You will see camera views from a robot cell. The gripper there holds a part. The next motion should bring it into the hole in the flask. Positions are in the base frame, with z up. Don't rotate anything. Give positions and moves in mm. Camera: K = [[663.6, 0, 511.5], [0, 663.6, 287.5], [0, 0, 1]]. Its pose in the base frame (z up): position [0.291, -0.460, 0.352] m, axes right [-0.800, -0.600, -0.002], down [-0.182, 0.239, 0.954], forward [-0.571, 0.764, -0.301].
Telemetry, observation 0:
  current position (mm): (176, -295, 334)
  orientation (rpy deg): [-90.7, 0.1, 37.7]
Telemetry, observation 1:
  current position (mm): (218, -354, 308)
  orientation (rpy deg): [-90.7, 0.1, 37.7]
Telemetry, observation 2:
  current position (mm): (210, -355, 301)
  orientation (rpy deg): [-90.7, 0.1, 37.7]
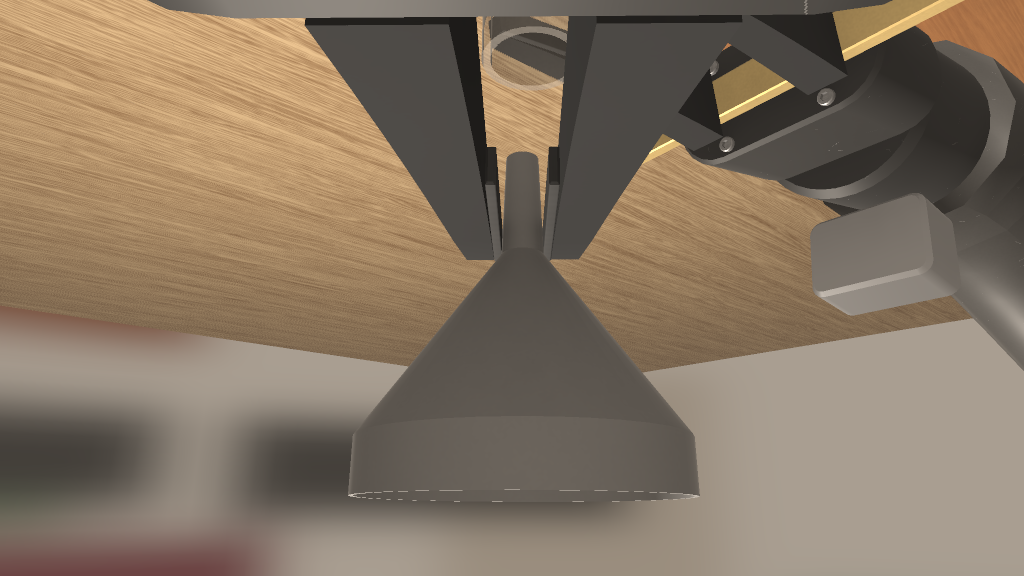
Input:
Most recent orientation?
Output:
[-90.7, 0.1, 37.7]
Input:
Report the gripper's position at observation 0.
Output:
(176, -295, 334)
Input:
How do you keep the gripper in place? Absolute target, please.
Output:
(210, -355, 301)
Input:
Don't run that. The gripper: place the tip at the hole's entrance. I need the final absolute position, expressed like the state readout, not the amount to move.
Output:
(211, -360, 279)
